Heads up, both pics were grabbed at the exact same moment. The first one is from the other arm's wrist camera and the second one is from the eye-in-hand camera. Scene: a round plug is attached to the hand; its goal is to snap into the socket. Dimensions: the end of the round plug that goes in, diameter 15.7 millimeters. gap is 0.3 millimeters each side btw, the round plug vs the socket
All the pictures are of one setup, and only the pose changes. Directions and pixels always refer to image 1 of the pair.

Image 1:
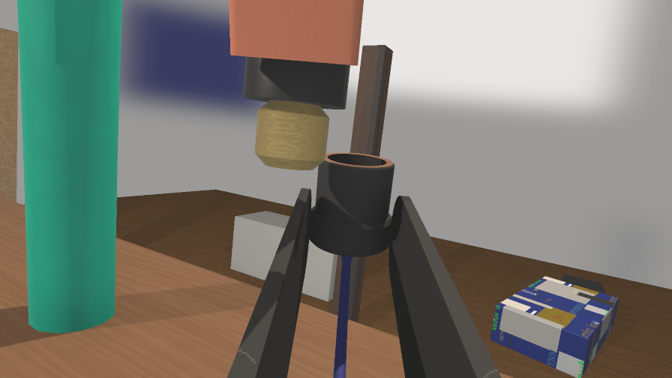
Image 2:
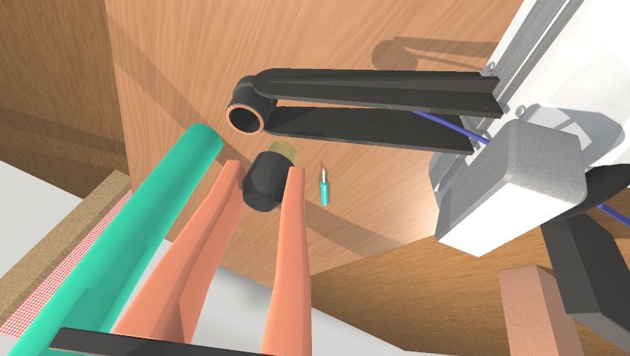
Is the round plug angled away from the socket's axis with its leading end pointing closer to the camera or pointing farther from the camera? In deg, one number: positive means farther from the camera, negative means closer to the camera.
-7

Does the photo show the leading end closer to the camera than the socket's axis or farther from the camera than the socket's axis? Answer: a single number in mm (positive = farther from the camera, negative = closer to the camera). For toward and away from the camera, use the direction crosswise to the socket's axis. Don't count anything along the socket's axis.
-20

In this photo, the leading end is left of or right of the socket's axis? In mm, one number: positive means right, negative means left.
-16
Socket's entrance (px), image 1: (356, 159)
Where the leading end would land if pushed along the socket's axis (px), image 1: (289, 170)

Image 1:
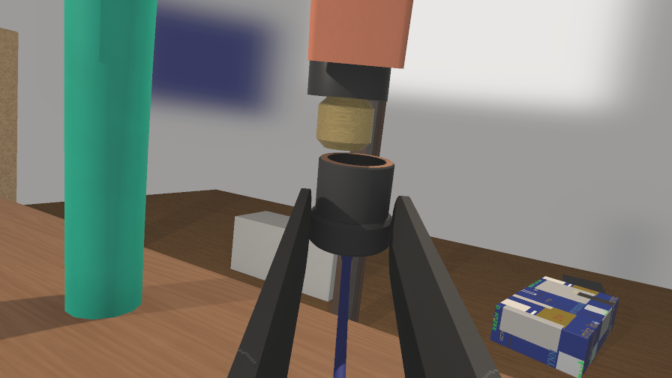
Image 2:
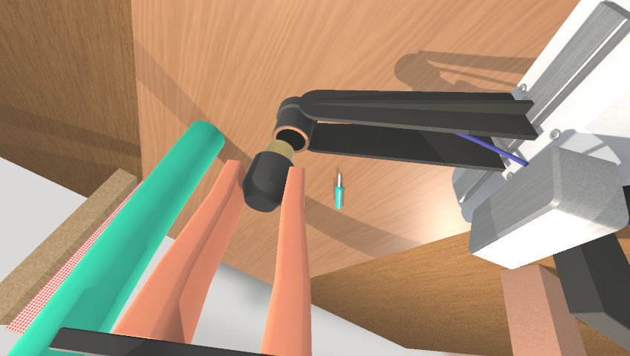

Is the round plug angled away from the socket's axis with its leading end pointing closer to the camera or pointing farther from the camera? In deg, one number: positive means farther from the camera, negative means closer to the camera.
-3

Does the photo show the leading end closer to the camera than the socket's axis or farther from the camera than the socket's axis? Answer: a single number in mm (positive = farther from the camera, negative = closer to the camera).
5

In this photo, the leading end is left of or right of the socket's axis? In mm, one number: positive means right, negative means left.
-4
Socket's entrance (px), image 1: (356, 159)
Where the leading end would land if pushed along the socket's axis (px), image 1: (342, 155)
